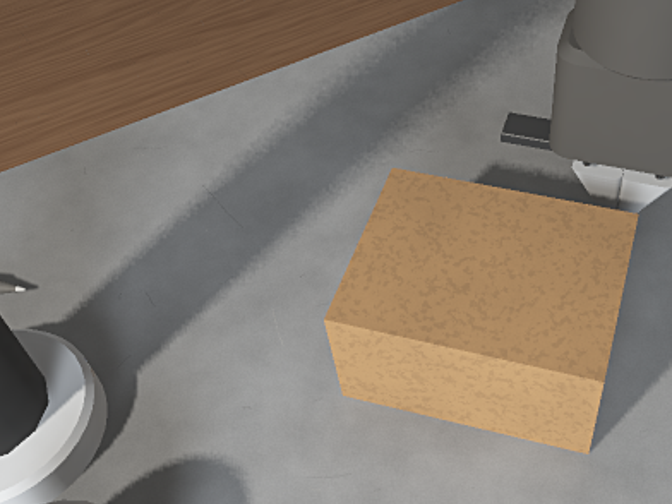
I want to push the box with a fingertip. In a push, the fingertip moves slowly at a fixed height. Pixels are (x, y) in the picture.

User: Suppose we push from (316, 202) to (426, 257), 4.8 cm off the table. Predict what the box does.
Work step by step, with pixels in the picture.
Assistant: In the picture, it goes mostly right.
The center of mass is at (487, 306). Projected to the push's height, it's at (487, 284).
The push's line passes through the center of mass.
Pushing right, through the center of mass, slides it with almost no turn.
Answer: It slides along with almost no turn.
